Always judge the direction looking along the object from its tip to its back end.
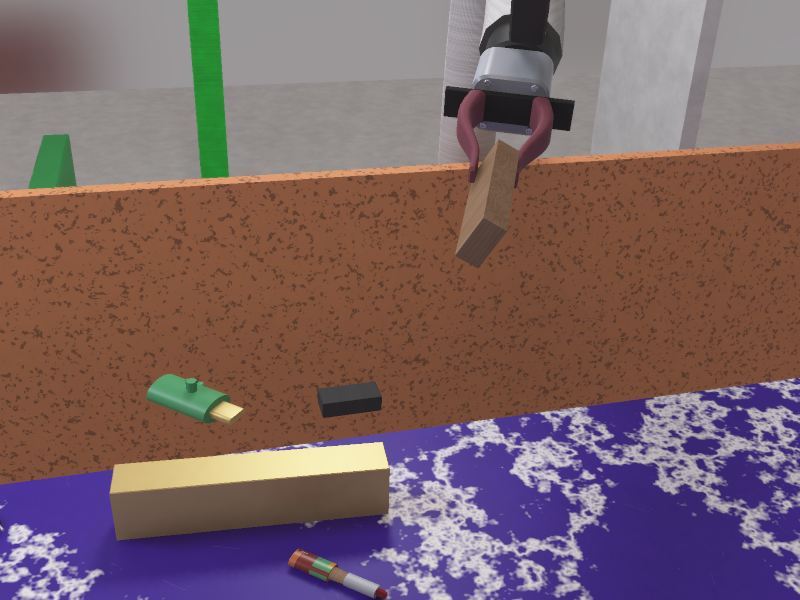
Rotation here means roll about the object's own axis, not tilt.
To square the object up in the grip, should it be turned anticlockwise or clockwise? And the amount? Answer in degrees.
anticlockwise, 26 degrees
